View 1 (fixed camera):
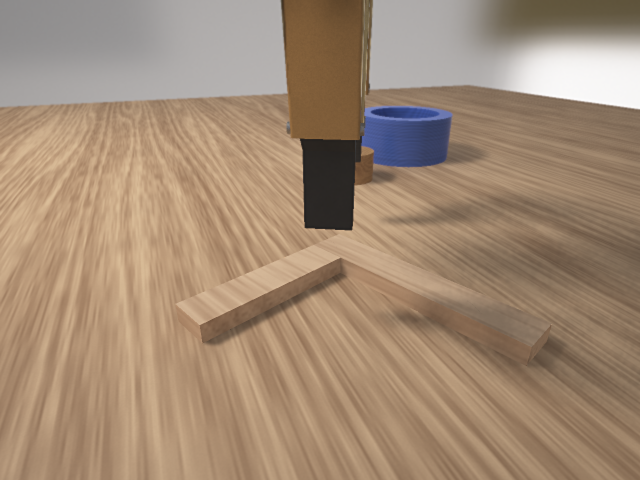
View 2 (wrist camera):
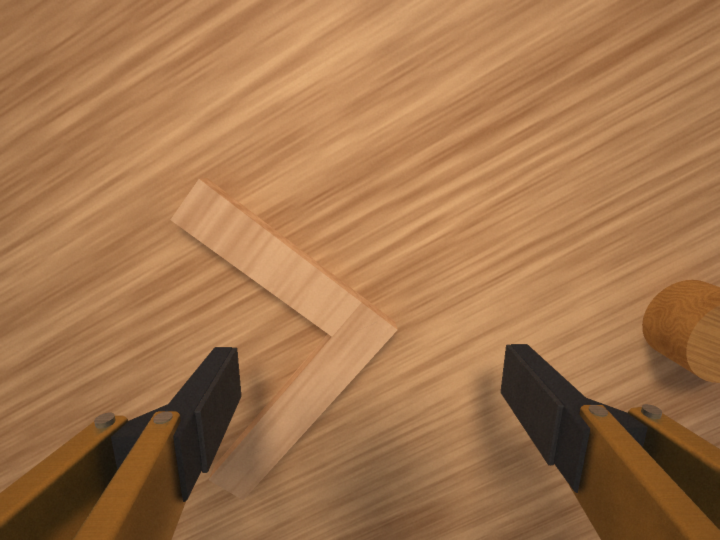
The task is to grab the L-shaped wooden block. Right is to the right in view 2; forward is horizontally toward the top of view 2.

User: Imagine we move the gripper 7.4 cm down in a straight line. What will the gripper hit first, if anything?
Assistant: The table
